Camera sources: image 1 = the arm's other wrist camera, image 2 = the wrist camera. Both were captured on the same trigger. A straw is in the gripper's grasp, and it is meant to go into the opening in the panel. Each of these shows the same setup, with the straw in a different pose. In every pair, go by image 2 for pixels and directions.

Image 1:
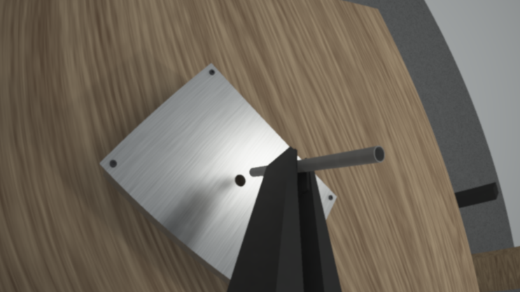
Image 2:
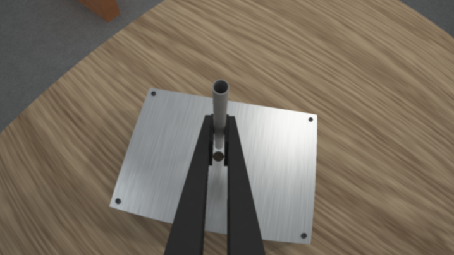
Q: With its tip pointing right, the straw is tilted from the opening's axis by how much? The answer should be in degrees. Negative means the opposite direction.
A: 0.1

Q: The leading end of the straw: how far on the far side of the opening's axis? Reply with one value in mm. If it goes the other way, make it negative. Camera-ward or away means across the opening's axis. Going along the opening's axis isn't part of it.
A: 3.2

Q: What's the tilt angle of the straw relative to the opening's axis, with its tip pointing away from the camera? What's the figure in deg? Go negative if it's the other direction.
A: 10.5
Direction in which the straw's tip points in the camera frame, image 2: [-0.02, 0.38, 0.92]

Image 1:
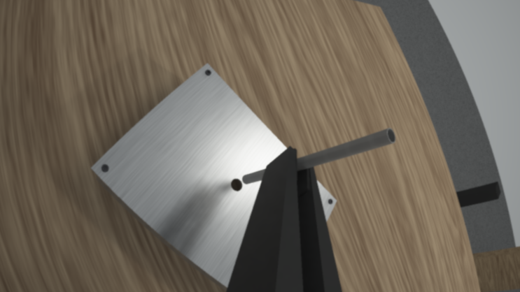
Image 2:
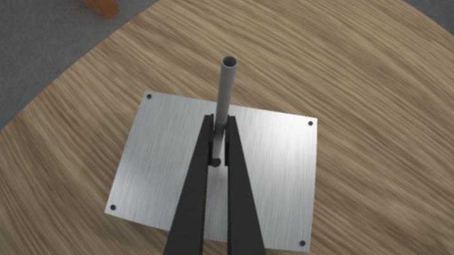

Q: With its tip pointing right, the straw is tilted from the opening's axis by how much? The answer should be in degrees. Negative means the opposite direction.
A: -2.8

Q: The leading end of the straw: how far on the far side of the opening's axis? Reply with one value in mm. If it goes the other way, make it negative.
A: 1.9

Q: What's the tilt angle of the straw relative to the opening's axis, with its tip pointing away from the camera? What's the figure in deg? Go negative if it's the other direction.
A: -0.2
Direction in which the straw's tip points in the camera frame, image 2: [-0.08, 0.54, 0.84]

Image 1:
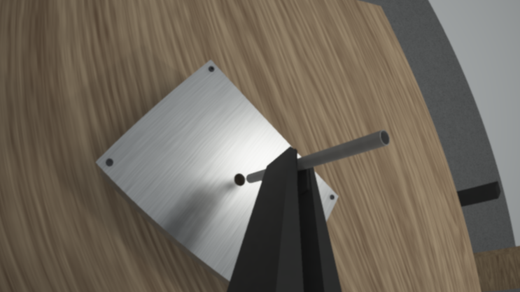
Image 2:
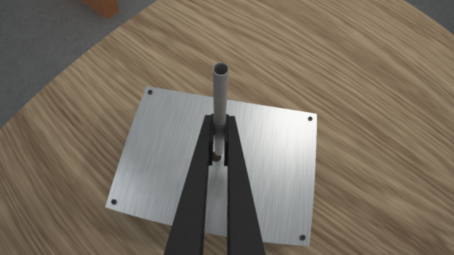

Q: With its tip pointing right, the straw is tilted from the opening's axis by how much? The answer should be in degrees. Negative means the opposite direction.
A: 0.4

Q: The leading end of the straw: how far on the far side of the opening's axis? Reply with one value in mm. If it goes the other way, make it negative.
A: 0.1

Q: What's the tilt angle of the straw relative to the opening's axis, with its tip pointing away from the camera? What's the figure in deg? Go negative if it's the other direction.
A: 3.0
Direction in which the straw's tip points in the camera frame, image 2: [-0.02, 0.49, 0.87]

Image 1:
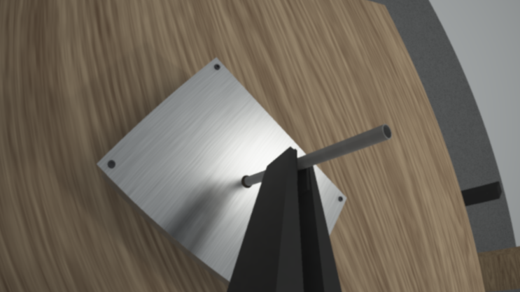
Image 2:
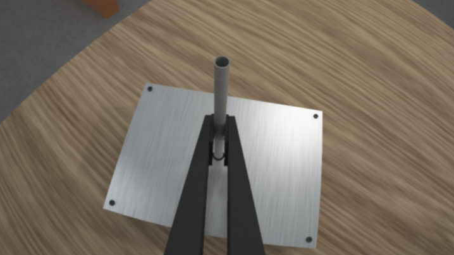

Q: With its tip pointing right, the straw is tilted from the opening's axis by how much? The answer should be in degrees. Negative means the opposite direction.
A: 0.0

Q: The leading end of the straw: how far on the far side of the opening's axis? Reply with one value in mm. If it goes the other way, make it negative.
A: 0.0

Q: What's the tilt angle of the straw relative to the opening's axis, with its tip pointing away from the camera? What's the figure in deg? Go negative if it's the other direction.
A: 0.0
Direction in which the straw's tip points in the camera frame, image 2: [-0.03, 0.53, 0.84]

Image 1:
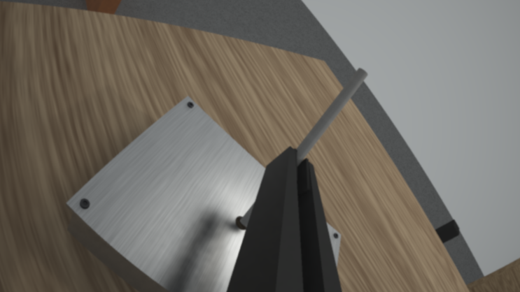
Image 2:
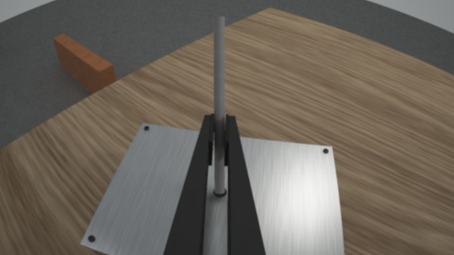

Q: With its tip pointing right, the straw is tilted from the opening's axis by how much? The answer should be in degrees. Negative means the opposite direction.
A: 1.1

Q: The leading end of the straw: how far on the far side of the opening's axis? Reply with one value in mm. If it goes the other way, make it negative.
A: -2.0

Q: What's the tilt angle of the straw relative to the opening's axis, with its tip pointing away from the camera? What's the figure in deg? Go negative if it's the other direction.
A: -31.7
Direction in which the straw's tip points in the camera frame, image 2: [0.00, 1.00, 0.09]
